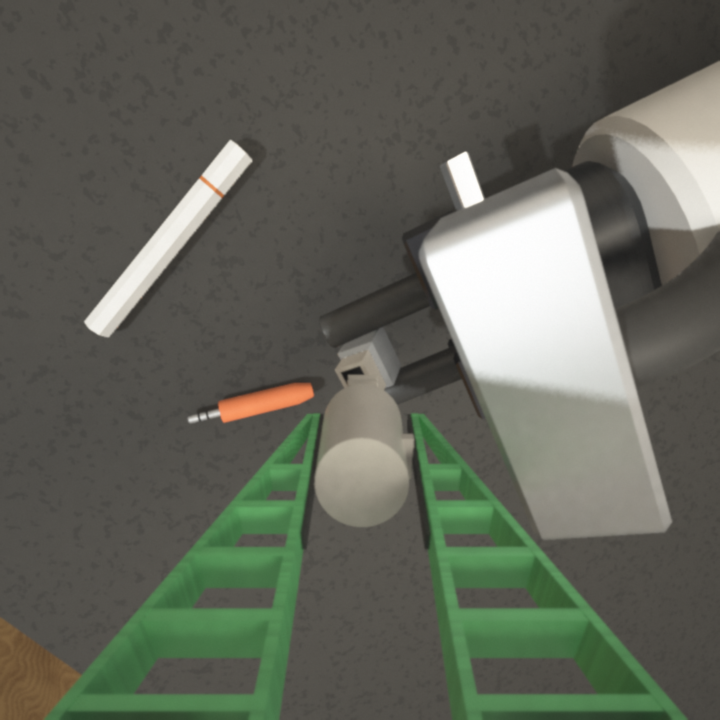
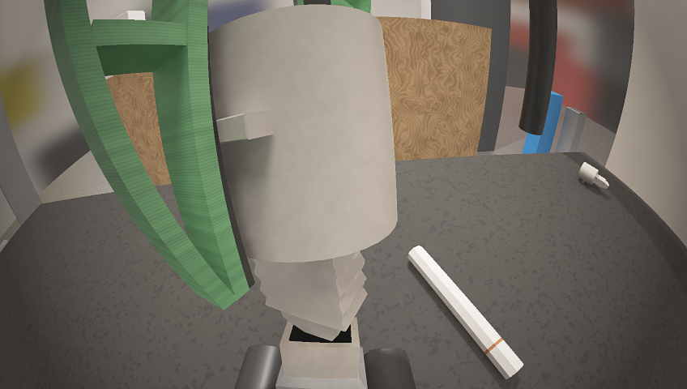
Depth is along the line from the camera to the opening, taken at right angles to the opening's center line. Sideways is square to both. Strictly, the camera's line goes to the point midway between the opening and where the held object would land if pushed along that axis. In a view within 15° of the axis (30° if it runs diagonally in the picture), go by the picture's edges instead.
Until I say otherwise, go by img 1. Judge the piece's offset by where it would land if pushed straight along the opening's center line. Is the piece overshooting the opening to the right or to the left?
right
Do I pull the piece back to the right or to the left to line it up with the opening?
left
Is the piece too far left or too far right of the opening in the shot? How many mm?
Right, 1 mm
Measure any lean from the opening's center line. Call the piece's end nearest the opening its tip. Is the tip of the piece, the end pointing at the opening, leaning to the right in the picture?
No
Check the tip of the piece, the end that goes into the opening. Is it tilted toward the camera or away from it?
Away from it
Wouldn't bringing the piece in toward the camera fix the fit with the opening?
No
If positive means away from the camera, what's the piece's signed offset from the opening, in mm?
-2 mm
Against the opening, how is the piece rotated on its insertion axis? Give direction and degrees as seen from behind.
Clockwise 26°
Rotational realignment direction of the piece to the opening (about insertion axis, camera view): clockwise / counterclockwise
counterclockwise
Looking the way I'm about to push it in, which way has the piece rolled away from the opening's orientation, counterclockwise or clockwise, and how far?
Clockwise, 26°.
